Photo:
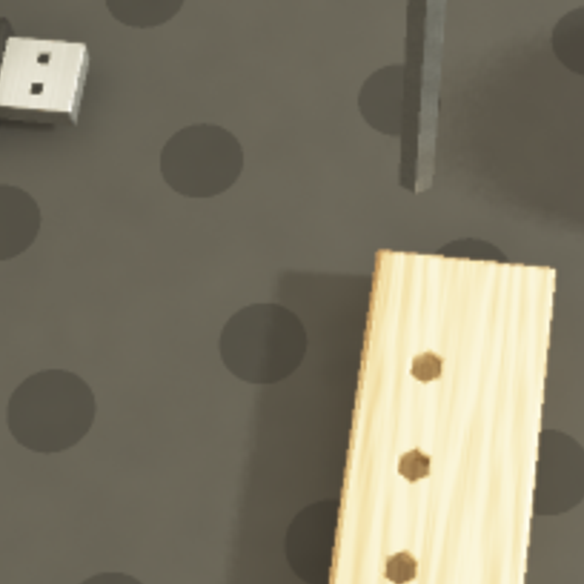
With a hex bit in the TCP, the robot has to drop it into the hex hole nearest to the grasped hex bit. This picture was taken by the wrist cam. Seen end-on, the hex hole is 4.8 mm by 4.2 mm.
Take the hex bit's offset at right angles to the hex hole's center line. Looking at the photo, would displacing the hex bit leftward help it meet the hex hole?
No

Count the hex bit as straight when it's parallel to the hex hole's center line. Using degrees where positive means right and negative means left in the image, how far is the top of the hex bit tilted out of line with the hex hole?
2°

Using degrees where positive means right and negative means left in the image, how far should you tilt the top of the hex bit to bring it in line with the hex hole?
-2°

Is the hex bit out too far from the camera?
No

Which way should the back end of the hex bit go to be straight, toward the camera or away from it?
Toward the camera, by 4°.

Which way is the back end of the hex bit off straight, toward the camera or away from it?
Away from the camera, by 4°.
